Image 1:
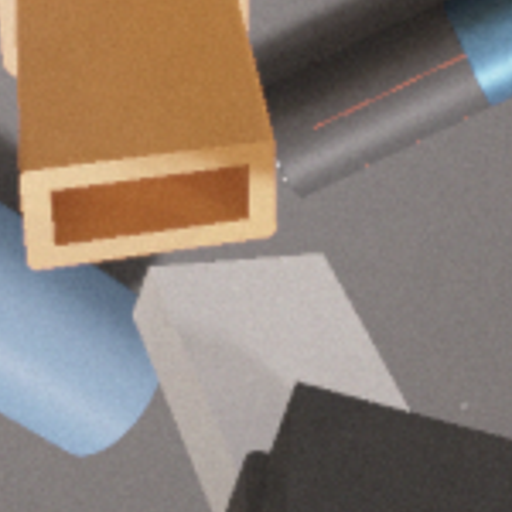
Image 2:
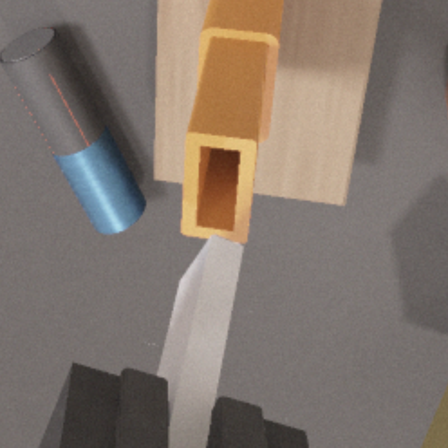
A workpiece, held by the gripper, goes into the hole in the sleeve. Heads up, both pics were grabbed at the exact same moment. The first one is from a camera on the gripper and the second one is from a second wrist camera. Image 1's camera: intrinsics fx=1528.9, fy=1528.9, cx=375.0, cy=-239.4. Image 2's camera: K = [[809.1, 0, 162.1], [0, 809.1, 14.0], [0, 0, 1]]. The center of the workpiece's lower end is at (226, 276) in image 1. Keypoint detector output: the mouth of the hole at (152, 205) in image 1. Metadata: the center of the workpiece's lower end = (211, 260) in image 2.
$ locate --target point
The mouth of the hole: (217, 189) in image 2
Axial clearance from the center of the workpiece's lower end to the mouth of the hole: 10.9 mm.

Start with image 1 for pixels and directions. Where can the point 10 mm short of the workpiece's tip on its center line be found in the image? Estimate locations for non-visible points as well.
(268, 362)
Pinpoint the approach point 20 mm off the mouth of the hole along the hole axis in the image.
(174, 371)
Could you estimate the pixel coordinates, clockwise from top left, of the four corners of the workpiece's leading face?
(152, 266), (308, 254), (295, 285), (140, 299)
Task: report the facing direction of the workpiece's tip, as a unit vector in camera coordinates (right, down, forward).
[-0.43, -0.47, 0.77]
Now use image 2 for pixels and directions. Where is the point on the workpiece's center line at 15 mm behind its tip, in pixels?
(192, 345)
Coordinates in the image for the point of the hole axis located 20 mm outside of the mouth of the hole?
(202, 277)
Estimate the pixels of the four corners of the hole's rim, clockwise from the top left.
(200, 145), (241, 150), (233, 231), (195, 226)
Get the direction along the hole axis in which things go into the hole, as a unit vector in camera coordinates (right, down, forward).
[0.18, -0.49, 0.85]
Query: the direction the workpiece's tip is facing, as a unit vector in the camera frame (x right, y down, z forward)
[0.23, -0.66, 0.72]
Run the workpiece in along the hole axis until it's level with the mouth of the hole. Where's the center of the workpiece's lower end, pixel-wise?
(219, 214)
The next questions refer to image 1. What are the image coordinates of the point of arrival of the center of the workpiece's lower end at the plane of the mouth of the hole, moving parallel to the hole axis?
(211, 192)
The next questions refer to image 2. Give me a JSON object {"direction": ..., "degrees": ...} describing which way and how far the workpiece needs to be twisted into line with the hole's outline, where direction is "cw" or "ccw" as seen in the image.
{"direction": "ccw", "degrees": 18}
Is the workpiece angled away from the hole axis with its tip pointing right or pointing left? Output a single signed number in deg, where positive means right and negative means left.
2
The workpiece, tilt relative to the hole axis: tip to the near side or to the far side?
near side
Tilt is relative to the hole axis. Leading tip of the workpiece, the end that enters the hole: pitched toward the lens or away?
Toward the lens
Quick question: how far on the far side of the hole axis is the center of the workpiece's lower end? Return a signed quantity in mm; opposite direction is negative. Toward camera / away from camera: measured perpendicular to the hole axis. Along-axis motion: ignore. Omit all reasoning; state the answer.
5.6
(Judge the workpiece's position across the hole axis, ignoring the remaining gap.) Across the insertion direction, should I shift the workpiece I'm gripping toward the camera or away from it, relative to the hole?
I should shift it toward the camera.
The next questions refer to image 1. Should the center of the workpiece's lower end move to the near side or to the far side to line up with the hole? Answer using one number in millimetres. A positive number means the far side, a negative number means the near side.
0.1
